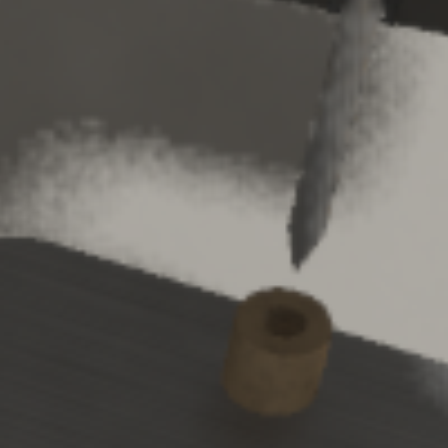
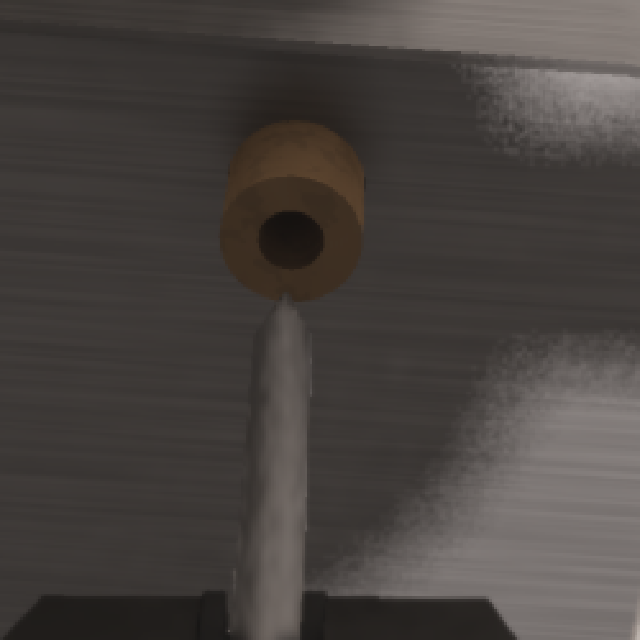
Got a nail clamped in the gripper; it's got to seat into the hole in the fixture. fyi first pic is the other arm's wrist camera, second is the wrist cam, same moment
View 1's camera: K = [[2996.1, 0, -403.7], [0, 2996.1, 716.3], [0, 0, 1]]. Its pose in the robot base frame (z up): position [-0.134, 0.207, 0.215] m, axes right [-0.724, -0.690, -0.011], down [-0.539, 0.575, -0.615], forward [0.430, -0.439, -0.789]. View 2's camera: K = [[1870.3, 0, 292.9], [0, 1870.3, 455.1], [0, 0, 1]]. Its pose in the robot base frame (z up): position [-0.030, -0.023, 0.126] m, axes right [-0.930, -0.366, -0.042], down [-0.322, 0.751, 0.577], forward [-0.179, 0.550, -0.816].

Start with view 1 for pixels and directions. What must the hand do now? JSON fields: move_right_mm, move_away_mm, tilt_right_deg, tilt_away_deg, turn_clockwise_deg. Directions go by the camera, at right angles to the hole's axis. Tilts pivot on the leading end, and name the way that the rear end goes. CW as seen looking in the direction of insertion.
{"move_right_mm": 0.0, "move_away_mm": 0.1, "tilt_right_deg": -1, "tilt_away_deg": 2, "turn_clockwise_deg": 0}
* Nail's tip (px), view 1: (296, 269)
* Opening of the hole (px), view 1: (283, 321)
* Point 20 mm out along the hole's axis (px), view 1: (324, 148)
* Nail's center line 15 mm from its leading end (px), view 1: (328, 140)
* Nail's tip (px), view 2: (286, 295)
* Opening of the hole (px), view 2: (290, 240)
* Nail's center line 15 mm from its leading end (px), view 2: (276, 452)
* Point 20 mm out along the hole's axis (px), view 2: (273, 429)
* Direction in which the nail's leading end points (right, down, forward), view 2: [0.03, -0.60, 0.80]
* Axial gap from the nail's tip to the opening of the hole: 0.6 cm
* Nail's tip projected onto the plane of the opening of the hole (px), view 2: (290, 241)
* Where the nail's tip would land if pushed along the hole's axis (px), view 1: (283, 322)
